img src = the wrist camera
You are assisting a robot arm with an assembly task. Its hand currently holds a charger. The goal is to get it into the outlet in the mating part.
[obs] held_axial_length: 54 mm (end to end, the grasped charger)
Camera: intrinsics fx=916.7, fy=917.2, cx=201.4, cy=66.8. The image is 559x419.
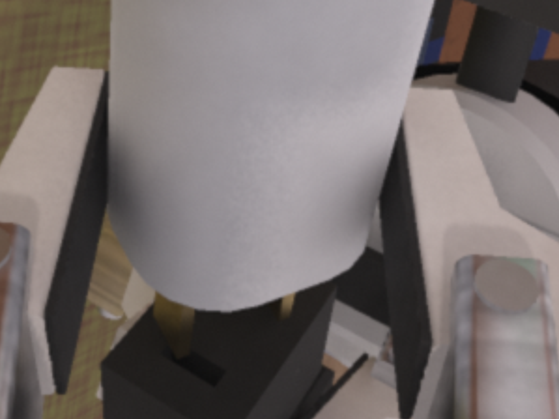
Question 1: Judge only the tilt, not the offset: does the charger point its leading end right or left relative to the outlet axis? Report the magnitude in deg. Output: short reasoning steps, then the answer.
Leading end at (221, 318)
30 mm back along its center line: (251, 118)
If it were straight, that would be at (236, 120)
The difference has a component of 14.2 px right
At about 10.7 px/mm, that's 14.2 / 10.7 = 1.3 mm
Its rear end leans asin(1.3 / 30) = 2° that way, so its leading end points left
Answer: left, 2 deg
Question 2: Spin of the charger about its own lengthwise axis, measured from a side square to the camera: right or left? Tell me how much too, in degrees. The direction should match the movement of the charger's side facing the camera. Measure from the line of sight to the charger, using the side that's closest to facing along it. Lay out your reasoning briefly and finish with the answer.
Across its leading end, its midline runs from (164, 338) to (275, 298)
Square to the camera, that would run from (160, 307) to (283, 328)
So it's rolled about 34° right
Answer: right, 34 deg
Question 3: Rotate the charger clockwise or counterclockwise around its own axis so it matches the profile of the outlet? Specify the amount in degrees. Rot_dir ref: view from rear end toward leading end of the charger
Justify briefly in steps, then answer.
Across its leading end, its midline runs from (164, 338) to (275, 298)
Matched to the outlet, that would run from (186, 361) to (253, 278)
So it's rolled about 30° clockwise
Answer: counterclockwise, 30 deg
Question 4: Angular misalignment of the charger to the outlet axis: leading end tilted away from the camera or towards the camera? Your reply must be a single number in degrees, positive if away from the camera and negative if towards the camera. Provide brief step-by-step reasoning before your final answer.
If it were straight, the charger would be seen about 37° from end-on
It's seen about 37° from end-on
Its rear end leans 37 - 37 = 0°
Answer: 0
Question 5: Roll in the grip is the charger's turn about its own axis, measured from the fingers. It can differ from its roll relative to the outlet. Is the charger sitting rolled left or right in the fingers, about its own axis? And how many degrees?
right, 31 deg
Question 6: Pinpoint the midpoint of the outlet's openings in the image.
(224, 322)
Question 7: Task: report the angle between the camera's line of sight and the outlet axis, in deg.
36 deg
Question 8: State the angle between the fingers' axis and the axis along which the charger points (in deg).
91 deg
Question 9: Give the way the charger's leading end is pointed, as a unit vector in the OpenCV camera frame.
[-0.08, 0.79, 0.61]
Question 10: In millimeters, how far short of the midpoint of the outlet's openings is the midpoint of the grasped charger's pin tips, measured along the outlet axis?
0.5 mm
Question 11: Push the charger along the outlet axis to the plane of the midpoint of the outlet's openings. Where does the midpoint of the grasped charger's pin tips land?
(221, 320)
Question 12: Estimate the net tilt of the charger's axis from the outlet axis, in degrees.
3 deg
